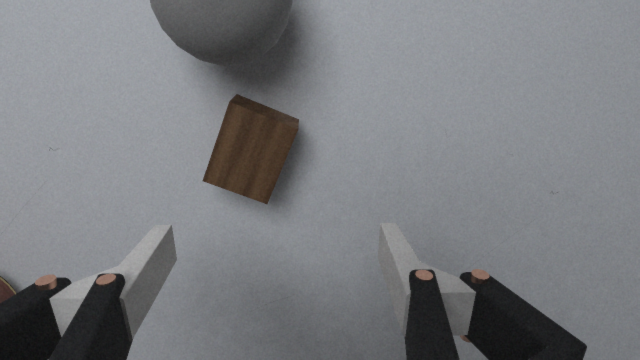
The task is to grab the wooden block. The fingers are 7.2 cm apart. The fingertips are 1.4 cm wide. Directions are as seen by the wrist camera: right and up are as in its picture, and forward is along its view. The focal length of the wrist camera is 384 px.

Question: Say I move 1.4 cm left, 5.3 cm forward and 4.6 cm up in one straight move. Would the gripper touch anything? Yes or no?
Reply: Yes

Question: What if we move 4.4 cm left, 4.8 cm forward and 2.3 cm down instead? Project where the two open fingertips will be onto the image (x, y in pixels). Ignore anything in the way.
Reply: (120, 275) and (272, 273)

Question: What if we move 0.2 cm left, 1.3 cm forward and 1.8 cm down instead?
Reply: (183, 283) and (369, 280)

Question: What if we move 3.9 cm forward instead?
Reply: (207, 228) and (365, 227)

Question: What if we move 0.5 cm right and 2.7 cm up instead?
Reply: (189, 166) and (393, 165)

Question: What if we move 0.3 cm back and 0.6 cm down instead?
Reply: (170, 260) and (380, 258)

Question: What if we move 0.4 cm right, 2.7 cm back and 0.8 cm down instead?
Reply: (154, 286) and (408, 282)

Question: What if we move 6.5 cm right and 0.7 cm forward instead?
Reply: (359, 239) and (550, 238)
